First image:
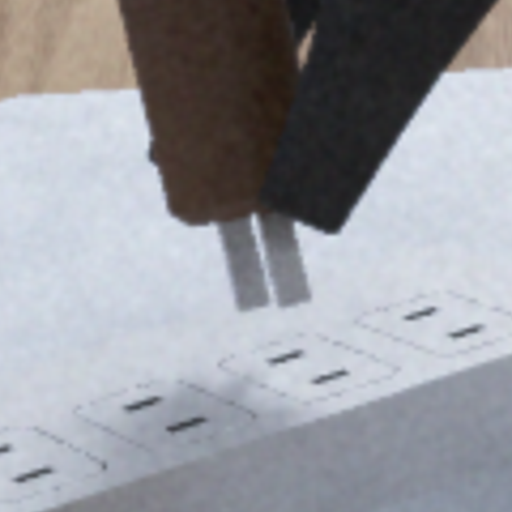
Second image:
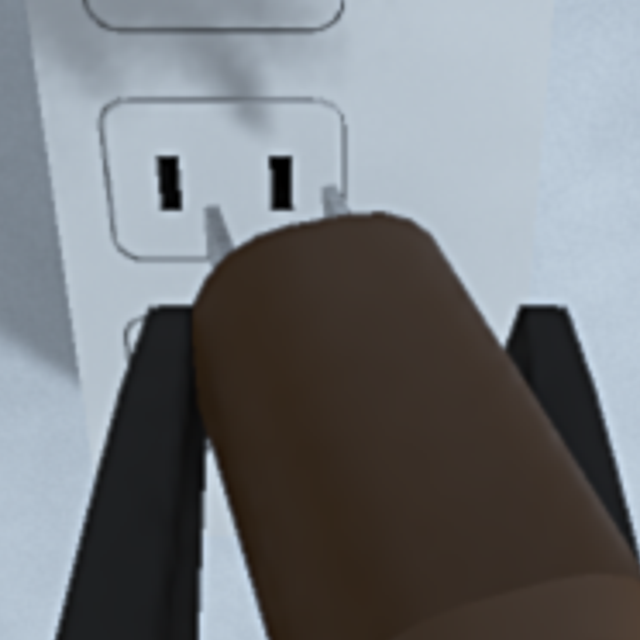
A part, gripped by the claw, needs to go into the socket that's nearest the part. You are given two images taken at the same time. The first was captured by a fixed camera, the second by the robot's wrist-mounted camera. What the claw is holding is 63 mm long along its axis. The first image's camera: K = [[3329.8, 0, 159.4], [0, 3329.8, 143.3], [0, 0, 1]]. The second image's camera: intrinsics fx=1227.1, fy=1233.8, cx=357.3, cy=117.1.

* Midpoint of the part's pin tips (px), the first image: (274, 307)
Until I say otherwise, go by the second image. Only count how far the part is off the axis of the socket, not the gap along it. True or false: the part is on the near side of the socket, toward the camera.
True
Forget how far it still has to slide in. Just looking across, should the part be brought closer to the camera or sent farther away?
farther away
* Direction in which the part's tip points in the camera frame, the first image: [0.23, 0.97, 0.03]
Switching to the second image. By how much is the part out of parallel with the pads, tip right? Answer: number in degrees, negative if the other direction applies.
-18
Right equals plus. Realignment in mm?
-5 mm
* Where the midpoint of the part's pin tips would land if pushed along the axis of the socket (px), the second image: (276, 168)
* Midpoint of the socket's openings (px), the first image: (307, 367)
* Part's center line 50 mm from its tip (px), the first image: (206, 23)
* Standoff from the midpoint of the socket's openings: 10 mm
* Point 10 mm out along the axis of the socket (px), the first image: (304, 312)
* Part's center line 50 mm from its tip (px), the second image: (440, 599)
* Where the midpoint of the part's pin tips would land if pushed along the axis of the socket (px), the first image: (278, 361)
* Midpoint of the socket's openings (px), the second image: (225, 182)
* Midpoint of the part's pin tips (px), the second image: (270, 218)
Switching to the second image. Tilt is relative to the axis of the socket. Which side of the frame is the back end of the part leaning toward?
Right
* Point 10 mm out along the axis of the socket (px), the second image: (216, 233)
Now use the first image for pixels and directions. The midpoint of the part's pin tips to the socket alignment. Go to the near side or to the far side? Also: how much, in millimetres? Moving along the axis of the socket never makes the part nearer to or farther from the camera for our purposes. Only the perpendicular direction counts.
Near side, 4 mm
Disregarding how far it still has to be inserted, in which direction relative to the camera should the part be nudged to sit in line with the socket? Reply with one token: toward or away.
toward
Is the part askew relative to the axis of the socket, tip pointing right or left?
Right
